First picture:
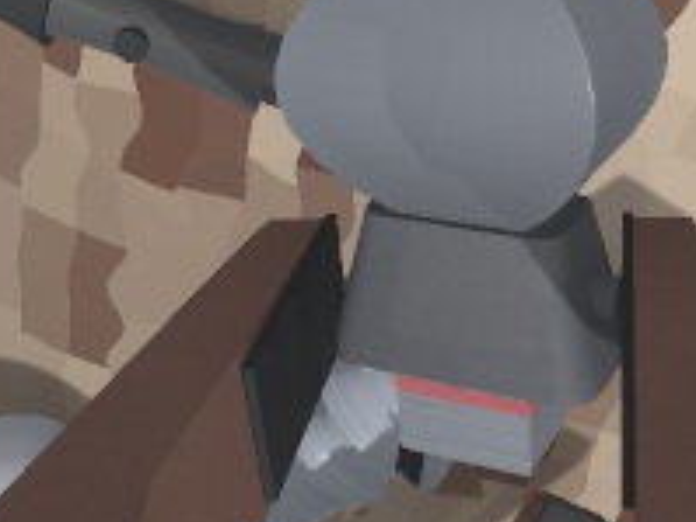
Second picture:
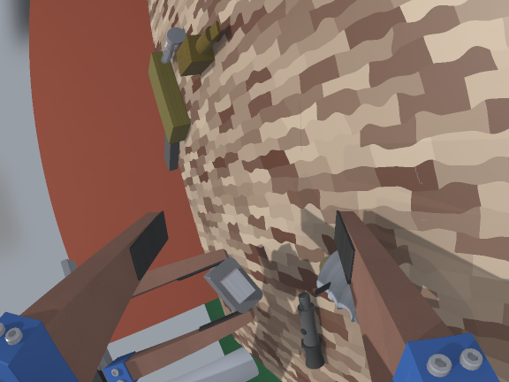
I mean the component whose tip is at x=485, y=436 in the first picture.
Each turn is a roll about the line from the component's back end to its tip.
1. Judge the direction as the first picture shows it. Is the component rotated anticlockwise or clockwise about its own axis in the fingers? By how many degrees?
clockwise, 17°
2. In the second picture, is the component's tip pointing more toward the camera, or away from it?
toward
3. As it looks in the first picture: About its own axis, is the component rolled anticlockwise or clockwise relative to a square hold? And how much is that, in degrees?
clockwise, 17°
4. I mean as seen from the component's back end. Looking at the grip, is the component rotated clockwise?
yes
